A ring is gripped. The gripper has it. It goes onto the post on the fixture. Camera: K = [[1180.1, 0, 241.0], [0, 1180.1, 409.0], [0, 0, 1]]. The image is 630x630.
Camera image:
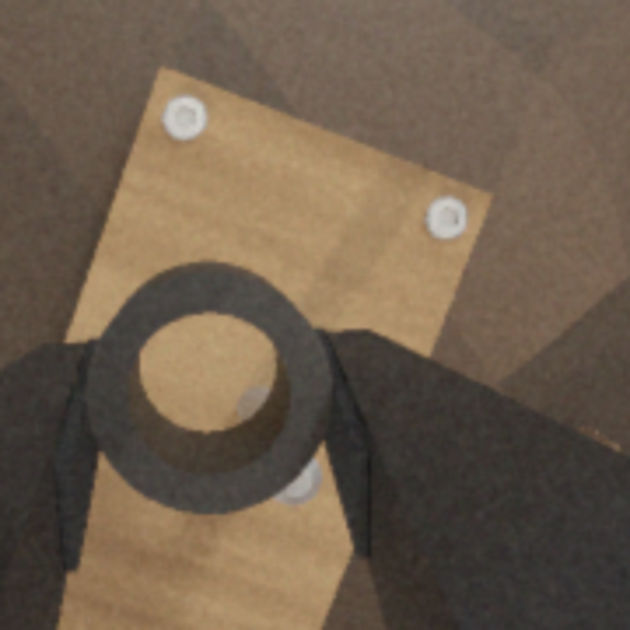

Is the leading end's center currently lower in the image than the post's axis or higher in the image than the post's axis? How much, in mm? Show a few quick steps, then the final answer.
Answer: Leading end at (207, 364), post at (295, 481)
Gap along the axis ≈ 15.9 mm
Pushed straight on, it lands at (200, 341)
Its miss has a component of 140.6 px up in the image
Scale that way ≈ 9.12 px/mm
Offset = 140.6 / 9.12 = 15.4 mm
Answer: 15.4 mm higher
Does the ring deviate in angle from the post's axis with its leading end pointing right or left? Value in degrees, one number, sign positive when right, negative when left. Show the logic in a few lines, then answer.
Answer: Leading end at (207, 364)
10 mm back along its center line: (208, 379)
If it were straight, that would be at (213, 382)
The difference has a component of 5.0 px left
At about 11.82 px/mm, that's 5.0 / 11.82 = 0.4 mm
Its tail end leans asin(0.4 / 10) = 2° that way, so its leading end points right
Answer: 2
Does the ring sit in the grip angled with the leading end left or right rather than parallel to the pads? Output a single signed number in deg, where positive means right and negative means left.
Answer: 0
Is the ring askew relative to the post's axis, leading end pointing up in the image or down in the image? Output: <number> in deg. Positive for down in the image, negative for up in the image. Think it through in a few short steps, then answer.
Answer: Leading end at (207, 364)
10 mm back along its center line: (208, 379)
If it were straight, that would be at (213, 382)
The difference has a component of 2.6 px up in the image
At about 11.67 px/mm, that's 2.6 / 11.67 = 0.2 mm
Its tail end leans asin(0.2 / 10) = 1° that way, so its leading end points down in the image
Answer: 1
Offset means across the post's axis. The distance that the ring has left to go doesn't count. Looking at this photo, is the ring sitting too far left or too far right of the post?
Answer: It's sitting too far left.
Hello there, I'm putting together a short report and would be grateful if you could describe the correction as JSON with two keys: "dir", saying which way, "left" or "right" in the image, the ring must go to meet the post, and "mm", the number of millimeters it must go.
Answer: {"dir": "right", "mm": 10.3}
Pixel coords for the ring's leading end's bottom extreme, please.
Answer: (208, 465)
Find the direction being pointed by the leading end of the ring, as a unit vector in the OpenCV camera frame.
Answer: [-0.04, -0.17, 0.99]
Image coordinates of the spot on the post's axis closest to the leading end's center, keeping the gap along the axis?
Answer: (315, 522)
